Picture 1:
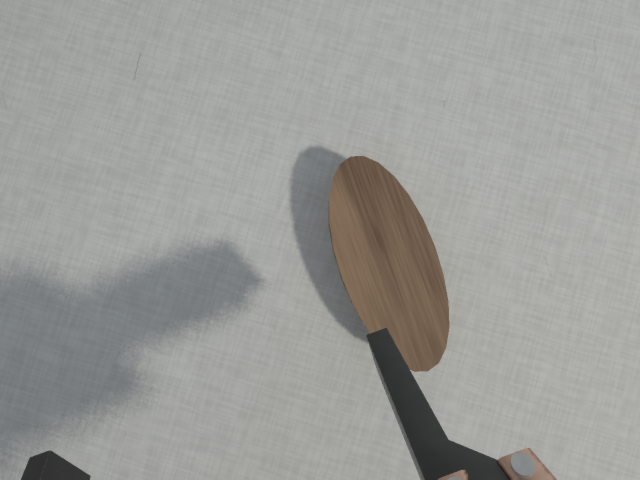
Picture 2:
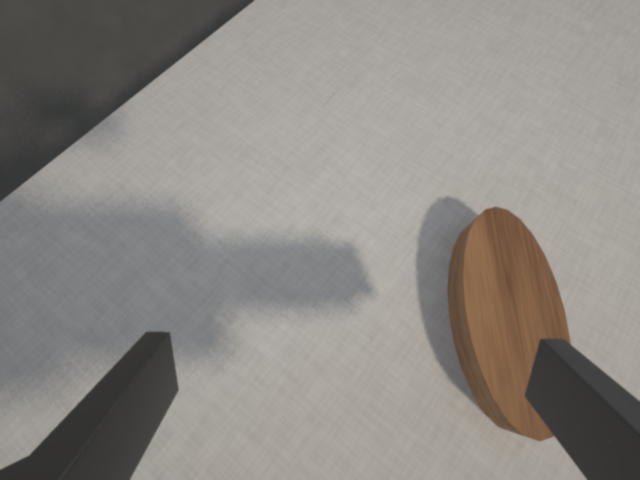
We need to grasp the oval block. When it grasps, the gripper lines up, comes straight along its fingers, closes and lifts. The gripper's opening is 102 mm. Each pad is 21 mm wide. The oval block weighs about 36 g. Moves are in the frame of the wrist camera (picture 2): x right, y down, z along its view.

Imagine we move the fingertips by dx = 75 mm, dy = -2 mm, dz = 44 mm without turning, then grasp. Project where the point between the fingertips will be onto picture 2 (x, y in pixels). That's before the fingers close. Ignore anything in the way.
[521, 320]

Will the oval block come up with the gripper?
Yes
